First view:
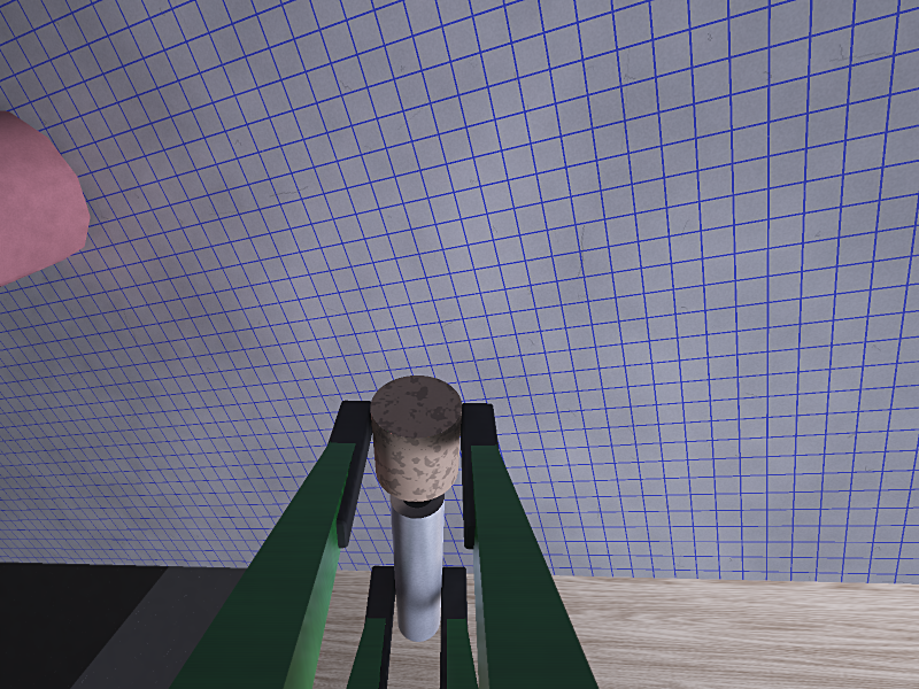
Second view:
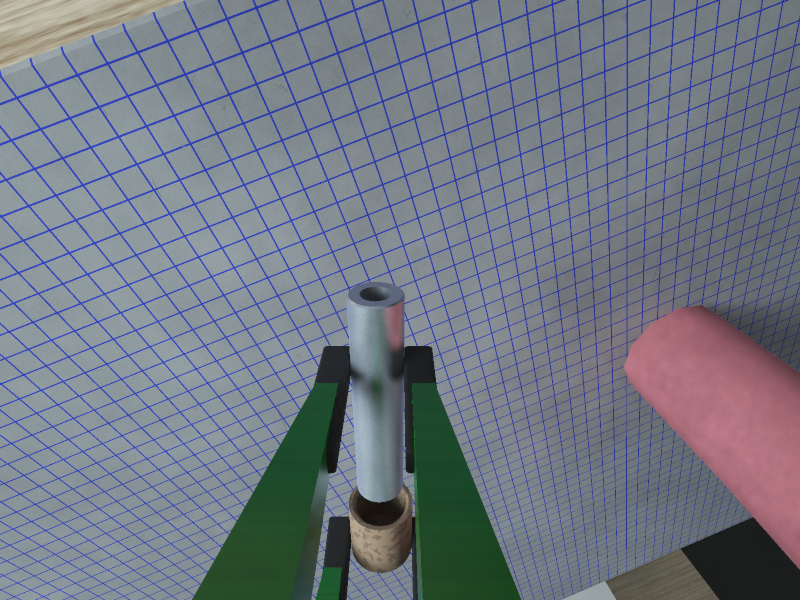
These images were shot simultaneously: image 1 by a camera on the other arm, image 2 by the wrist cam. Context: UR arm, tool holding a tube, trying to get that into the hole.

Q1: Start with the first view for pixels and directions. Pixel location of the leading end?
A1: (417, 494)
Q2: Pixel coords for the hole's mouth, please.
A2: (417, 467)
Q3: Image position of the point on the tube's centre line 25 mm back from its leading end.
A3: (418, 544)
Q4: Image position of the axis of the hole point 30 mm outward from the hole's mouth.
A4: (418, 530)
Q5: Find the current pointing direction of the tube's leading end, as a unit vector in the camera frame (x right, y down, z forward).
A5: [0.04, -0.80, -0.59]
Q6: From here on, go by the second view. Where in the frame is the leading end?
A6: (380, 482)
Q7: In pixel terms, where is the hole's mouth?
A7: (380, 501)
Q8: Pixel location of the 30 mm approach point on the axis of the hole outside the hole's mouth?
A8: (379, 439)
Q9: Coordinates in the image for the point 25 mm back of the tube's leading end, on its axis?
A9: (378, 428)
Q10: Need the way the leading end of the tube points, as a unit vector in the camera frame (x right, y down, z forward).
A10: [0.00, 0.89, 0.46]
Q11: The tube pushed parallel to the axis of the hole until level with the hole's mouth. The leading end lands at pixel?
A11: (380, 503)
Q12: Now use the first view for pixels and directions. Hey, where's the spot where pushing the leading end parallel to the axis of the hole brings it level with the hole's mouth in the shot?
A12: (417, 470)
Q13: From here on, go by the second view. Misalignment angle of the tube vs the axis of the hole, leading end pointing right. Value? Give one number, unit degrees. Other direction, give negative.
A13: 0
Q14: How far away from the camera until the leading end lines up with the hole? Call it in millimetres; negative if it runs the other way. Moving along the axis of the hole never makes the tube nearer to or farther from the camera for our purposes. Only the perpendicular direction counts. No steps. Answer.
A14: +1.1
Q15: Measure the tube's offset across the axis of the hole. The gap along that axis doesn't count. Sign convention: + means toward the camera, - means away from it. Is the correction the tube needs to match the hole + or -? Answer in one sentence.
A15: The correction is -.
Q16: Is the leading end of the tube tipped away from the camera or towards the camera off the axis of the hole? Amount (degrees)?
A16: 0°
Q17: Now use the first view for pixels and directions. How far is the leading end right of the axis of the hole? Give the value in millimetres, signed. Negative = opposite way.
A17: -0.1
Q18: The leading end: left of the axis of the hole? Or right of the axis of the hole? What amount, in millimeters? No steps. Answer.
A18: 0.1 mm left
